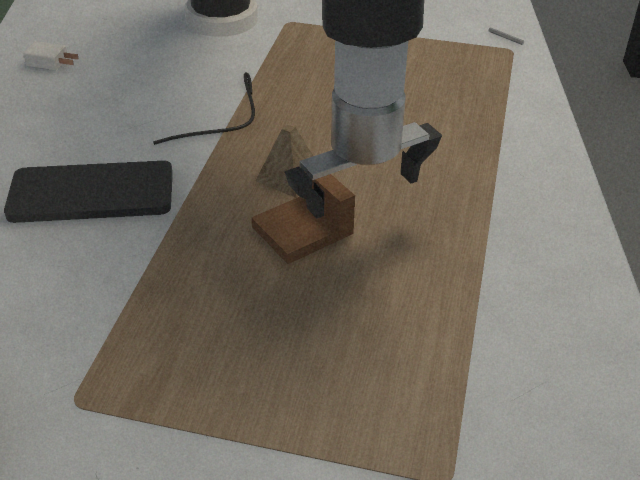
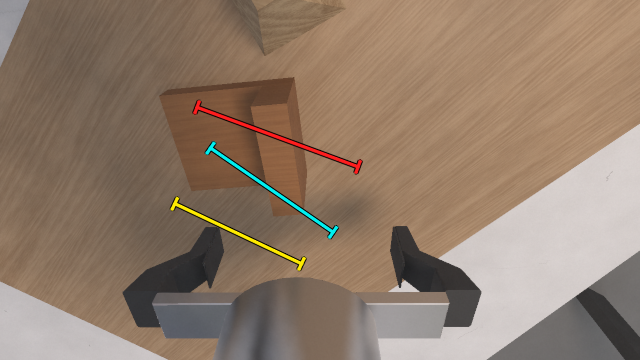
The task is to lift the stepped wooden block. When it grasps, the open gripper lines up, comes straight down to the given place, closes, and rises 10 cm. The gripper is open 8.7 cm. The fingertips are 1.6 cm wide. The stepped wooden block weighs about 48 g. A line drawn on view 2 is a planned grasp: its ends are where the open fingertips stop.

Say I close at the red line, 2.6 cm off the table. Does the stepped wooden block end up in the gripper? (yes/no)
yes
